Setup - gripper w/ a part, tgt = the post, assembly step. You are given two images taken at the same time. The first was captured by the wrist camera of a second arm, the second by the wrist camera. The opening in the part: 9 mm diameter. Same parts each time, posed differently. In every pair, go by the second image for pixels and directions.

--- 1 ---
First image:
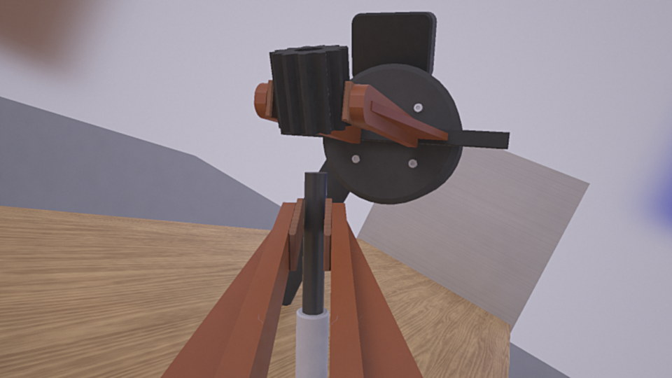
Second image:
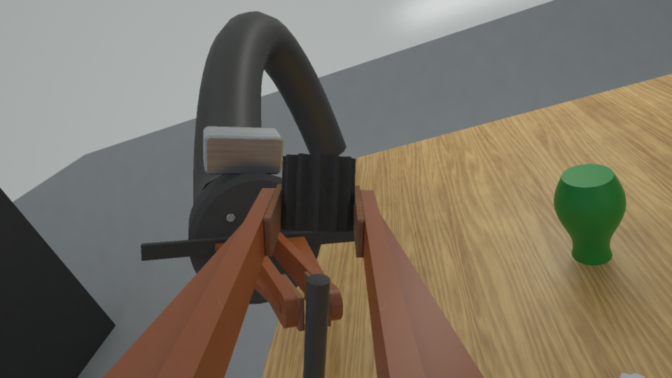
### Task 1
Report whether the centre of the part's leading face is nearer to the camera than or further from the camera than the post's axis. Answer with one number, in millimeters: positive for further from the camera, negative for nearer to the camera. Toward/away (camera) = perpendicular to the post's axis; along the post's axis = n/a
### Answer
+4.6
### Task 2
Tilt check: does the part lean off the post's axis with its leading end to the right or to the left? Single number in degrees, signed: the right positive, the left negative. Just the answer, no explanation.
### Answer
+1
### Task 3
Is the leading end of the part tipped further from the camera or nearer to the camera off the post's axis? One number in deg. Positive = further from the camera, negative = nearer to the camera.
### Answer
-19
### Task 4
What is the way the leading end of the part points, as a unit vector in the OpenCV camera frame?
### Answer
[-0.03, 1.00, -0.04]
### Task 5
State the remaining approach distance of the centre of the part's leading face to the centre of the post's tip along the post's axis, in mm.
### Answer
15.9 mm

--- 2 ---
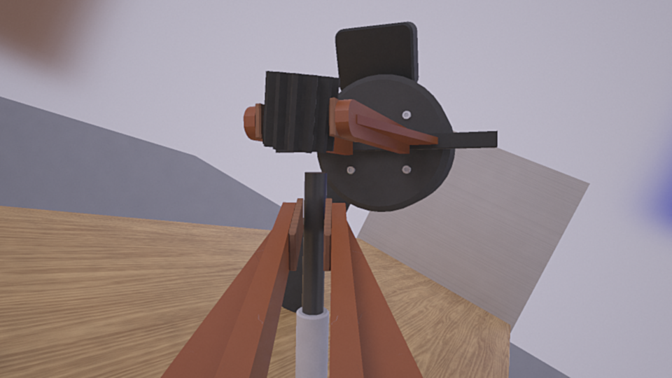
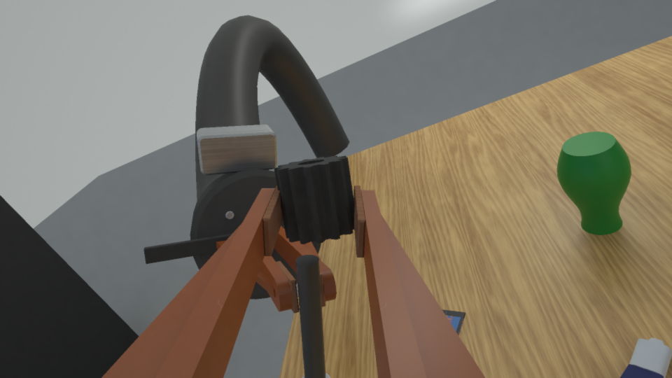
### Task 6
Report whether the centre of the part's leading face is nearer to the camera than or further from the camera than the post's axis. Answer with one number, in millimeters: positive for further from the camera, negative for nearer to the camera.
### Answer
+2.8
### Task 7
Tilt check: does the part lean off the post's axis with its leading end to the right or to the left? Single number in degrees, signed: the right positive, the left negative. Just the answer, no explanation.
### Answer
+6
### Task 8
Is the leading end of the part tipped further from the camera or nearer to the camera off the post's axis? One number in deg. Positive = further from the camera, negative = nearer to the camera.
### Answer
-7
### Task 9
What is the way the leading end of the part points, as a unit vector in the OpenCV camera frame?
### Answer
[0.15, 0.97, 0.18]
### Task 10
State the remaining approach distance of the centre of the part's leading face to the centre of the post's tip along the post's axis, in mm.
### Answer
8.7 mm

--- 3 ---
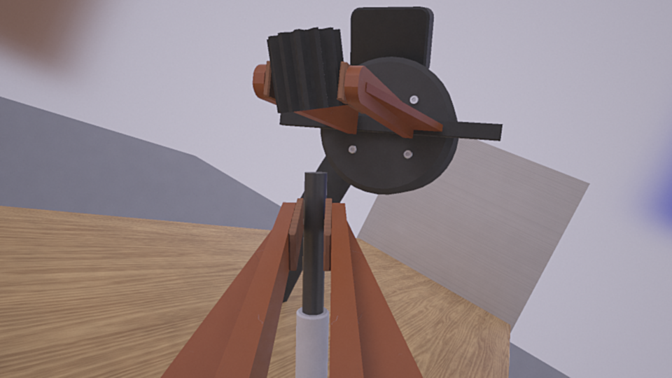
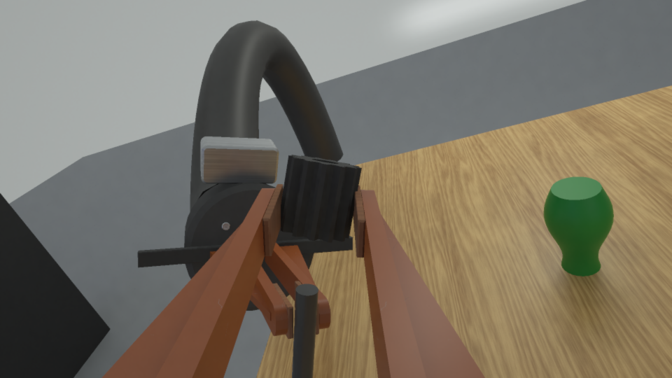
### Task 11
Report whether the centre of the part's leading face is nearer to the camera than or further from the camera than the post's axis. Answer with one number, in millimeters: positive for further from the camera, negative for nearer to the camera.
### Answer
+1.0
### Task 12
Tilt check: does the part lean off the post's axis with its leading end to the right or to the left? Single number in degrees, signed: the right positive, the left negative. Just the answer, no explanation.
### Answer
-6
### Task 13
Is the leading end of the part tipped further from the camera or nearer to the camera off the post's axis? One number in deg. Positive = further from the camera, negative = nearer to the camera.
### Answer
-8
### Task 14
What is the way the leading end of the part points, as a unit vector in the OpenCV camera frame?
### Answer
[-0.17, 0.98, 0.13]
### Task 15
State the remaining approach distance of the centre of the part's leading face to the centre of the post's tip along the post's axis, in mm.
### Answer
21.5 mm

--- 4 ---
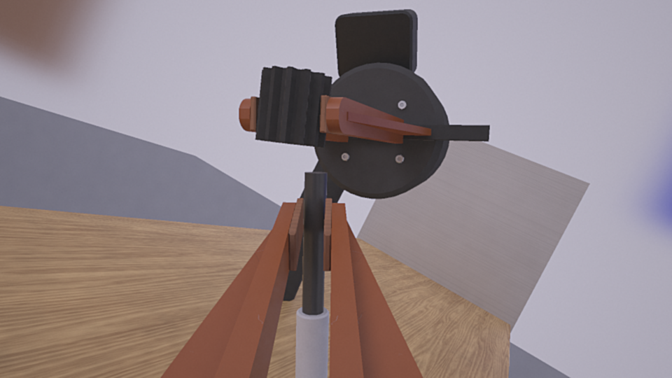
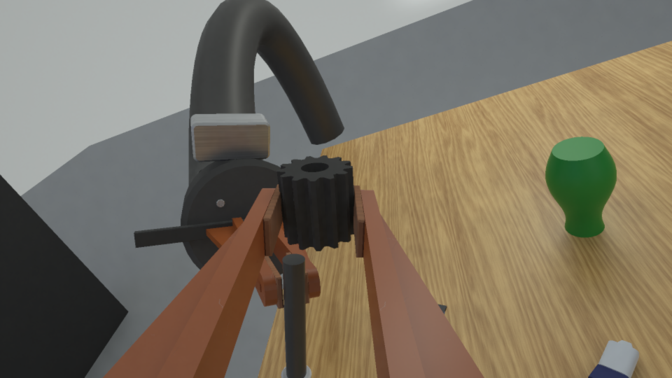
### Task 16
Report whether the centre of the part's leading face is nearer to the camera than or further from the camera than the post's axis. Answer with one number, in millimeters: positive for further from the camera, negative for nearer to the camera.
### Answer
+0.9
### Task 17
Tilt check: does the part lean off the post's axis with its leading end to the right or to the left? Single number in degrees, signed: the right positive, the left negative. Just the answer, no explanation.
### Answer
+4
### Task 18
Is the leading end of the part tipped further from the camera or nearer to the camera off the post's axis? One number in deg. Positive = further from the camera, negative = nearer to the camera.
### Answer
+3
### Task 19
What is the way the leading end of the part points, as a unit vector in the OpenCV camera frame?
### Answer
[0.06, 0.92, 0.38]
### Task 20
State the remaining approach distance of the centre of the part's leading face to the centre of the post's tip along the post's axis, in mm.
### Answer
9.5 mm

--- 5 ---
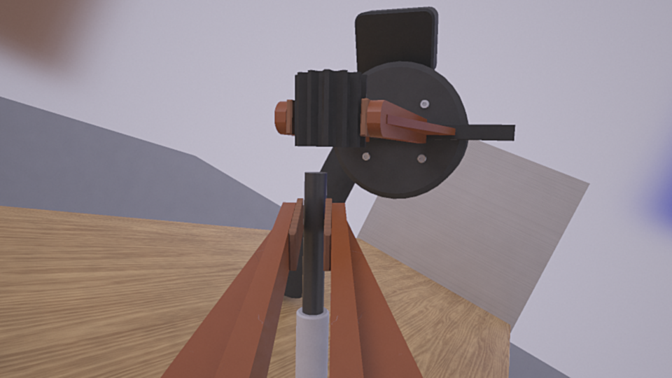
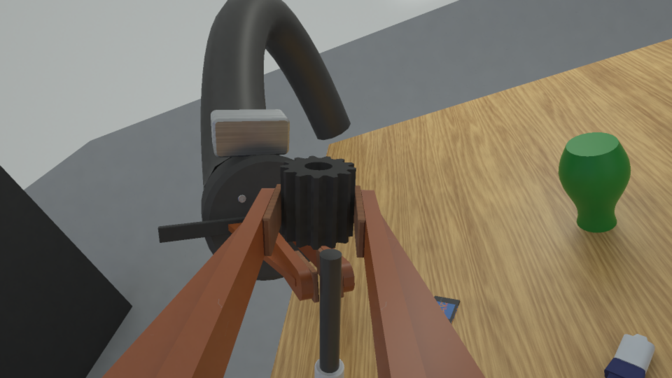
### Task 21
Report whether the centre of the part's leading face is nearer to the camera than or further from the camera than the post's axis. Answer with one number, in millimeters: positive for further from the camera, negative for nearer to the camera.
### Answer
-1.0
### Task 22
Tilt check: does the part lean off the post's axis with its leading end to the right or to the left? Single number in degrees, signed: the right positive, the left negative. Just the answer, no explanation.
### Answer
-1
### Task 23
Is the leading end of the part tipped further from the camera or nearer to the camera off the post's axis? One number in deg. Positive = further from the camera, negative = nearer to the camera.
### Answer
0
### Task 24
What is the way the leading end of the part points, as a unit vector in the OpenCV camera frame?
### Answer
[-0.03, 0.94, 0.35]
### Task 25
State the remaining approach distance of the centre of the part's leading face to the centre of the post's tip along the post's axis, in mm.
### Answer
8.9 mm
